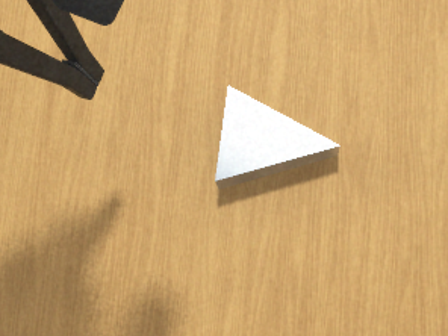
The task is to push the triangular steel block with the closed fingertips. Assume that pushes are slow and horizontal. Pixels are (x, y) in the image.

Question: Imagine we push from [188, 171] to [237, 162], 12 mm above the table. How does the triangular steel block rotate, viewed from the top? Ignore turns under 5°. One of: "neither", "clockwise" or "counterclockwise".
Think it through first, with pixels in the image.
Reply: In the image, it goes mostly right.
The center of mass is at [261, 142].
The push's line passes below the center of mass.
Pushing right, below the center of mass, turns it counterclockwise.
Answer: counterclockwise
